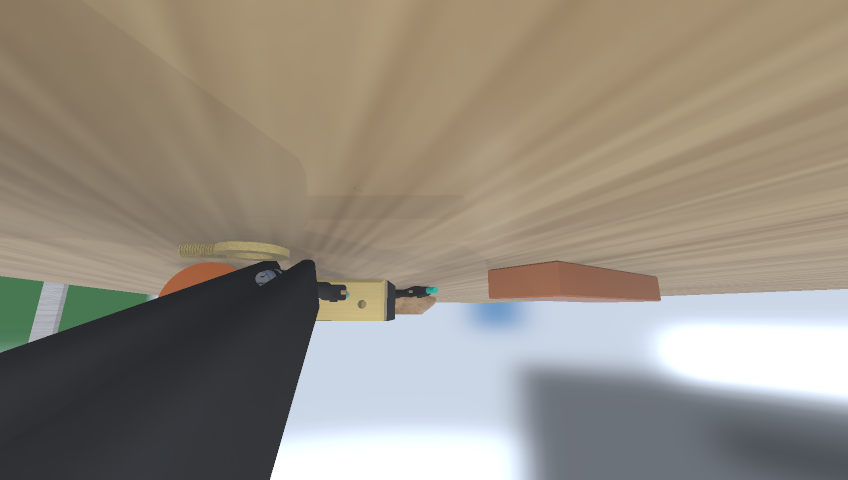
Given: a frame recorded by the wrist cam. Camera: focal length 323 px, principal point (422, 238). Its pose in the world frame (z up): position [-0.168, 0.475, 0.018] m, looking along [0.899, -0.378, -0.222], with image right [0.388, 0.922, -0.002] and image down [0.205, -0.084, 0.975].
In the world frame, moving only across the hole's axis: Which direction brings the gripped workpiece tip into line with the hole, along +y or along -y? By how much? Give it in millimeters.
+y, 8.0 mm
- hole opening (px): (361, 304)

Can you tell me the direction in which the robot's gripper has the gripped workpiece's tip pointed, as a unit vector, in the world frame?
[0.93, -0.37, 0.00]

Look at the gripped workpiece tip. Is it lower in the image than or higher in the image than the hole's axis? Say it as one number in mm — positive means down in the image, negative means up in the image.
-4.9
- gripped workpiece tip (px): (345, 294)

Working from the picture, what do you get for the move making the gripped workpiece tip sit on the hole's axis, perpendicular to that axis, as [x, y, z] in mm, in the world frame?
[3.2, 8.0, 4.9]

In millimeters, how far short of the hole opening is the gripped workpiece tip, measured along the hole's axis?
Unclear from nearly end-on: probably 0 to 12 mm. A side view would help.
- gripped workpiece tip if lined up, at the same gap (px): (361, 304)
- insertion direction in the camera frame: [0.02, 0.22, 0.97]

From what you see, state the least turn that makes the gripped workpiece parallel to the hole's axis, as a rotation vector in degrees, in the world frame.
[0, 0, 0]
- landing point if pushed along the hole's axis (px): (346, 295)
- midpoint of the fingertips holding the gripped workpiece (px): (293, 284)
